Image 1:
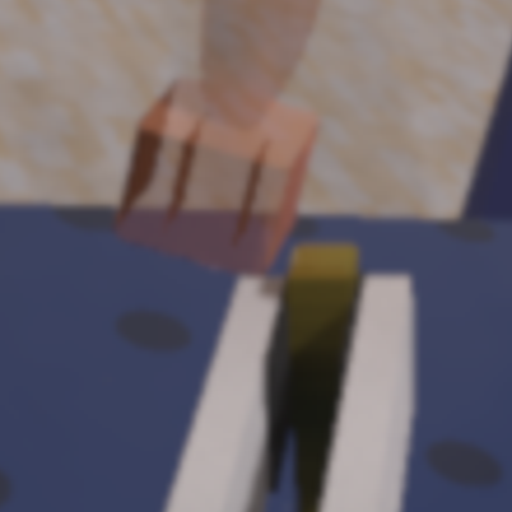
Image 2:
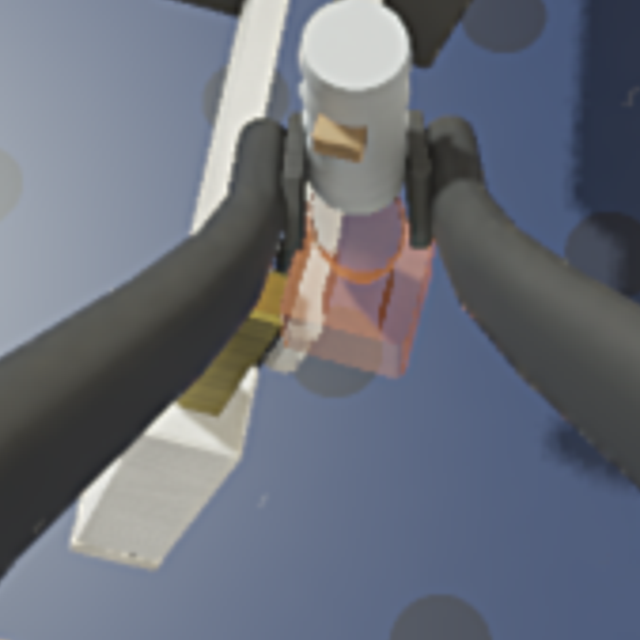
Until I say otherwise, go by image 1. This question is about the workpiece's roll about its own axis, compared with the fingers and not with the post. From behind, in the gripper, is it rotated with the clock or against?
with
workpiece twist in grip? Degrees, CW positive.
+16.1°
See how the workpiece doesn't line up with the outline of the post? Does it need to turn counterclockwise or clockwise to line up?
counterclockwise
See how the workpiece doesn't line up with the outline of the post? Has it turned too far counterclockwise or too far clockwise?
clockwise
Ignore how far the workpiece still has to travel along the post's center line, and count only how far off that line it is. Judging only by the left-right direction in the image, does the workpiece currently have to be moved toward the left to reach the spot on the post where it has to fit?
No
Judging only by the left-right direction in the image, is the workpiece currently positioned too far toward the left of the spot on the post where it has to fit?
Yes
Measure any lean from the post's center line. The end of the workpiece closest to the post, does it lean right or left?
It leans left.
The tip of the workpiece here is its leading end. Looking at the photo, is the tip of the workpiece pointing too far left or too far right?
It's pointing too far left.
